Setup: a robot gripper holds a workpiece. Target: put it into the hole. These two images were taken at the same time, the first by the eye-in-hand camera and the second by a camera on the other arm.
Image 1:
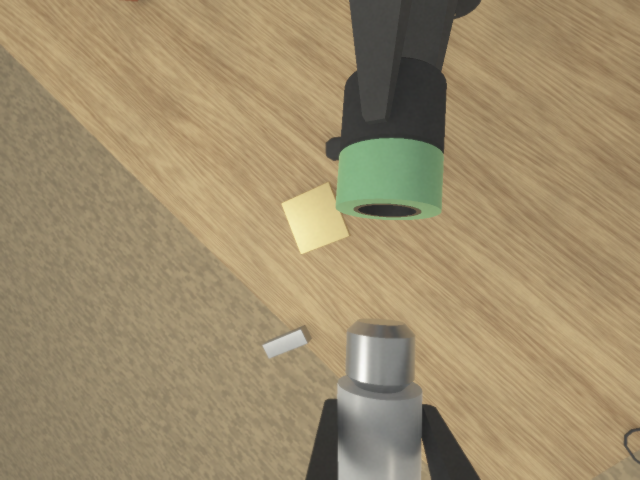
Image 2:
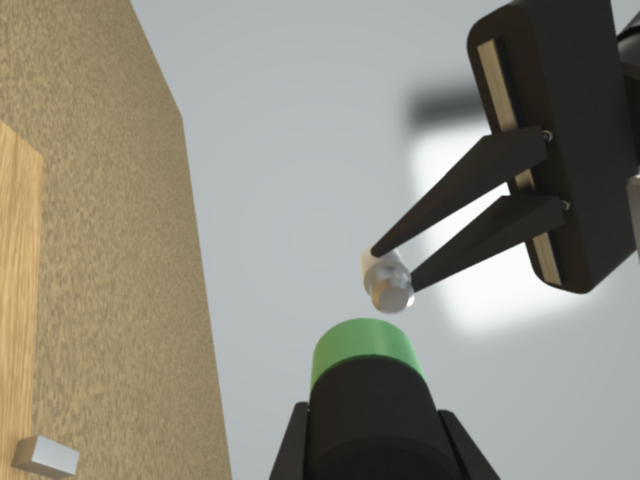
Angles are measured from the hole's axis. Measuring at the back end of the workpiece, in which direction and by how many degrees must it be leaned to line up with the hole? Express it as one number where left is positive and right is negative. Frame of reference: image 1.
+2°
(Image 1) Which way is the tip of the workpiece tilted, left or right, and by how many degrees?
Left, 2 degrees
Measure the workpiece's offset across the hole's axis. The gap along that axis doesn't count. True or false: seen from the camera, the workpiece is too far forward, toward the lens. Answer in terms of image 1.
True
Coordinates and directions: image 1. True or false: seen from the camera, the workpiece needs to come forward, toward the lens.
False
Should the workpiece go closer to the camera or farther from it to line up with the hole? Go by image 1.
Farther
